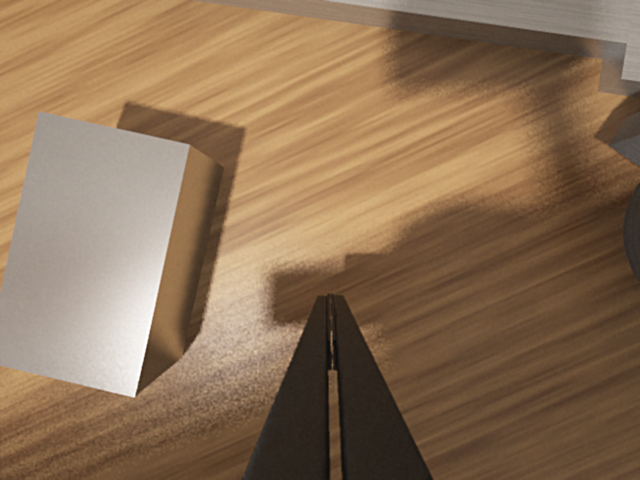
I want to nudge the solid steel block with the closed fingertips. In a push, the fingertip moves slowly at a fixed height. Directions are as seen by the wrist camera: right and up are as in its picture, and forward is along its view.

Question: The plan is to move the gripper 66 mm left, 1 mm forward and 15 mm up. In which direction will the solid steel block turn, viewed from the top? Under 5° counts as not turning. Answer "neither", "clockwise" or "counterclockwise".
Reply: neither

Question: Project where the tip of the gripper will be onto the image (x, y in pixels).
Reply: (127, 259)

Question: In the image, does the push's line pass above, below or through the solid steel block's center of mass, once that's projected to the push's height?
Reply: Through it

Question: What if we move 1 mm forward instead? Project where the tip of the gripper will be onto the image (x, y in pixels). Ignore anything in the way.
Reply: (330, 306)

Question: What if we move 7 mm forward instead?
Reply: (330, 303)
